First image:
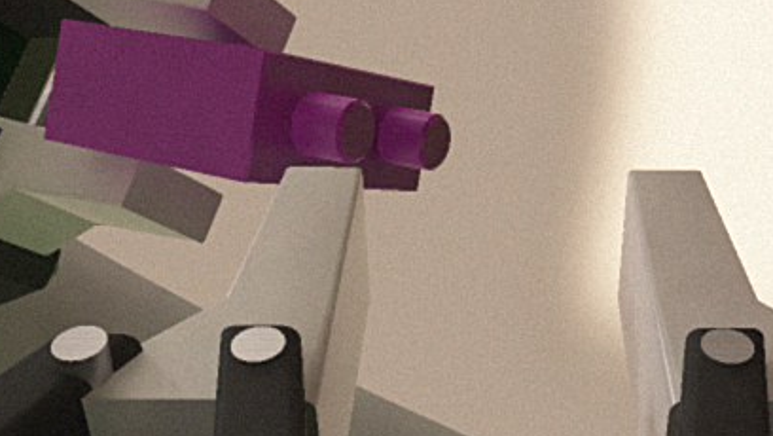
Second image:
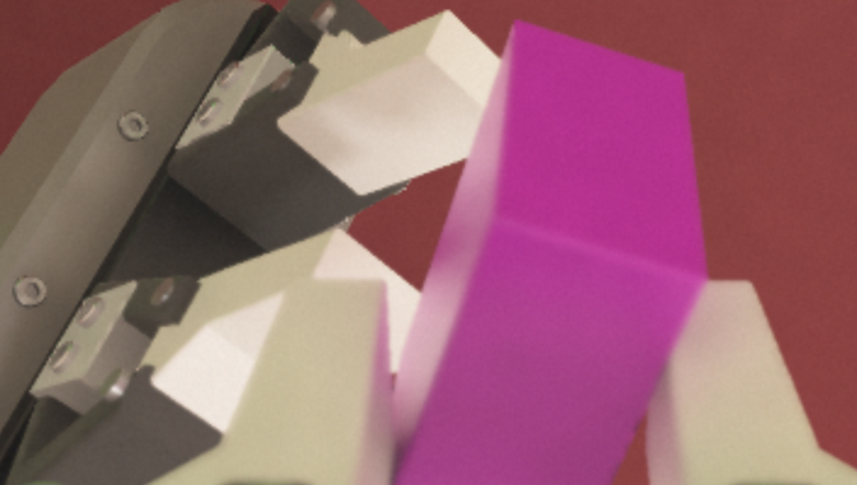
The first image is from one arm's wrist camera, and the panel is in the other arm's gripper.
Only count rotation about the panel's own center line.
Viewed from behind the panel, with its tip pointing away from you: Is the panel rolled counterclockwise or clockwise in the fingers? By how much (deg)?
17° clockwise

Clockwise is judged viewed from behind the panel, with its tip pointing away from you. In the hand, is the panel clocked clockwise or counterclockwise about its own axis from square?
clockwise

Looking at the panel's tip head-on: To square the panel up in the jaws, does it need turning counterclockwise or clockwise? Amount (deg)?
17° clockwise

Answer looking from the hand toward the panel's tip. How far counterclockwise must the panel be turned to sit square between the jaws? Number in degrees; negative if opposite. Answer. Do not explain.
17
